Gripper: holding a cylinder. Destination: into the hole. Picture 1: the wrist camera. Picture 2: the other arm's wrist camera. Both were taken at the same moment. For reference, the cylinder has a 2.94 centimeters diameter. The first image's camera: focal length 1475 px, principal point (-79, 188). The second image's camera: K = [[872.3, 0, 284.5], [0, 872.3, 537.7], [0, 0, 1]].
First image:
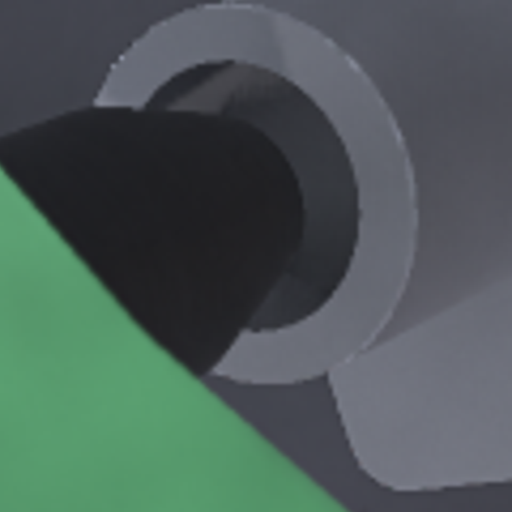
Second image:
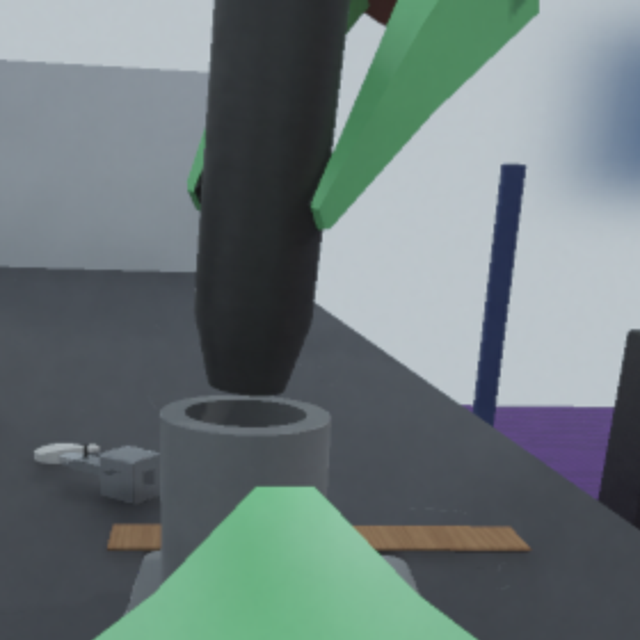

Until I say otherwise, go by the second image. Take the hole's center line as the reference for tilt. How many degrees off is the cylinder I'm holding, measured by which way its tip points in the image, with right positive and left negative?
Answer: -4°

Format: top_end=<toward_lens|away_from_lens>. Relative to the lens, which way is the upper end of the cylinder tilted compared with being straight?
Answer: top_end=toward_lens

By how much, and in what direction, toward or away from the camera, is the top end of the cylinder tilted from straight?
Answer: 3° toward the camera

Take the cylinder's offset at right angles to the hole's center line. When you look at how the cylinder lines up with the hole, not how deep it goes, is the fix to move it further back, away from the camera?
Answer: No

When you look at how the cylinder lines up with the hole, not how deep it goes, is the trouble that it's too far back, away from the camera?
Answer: Yes
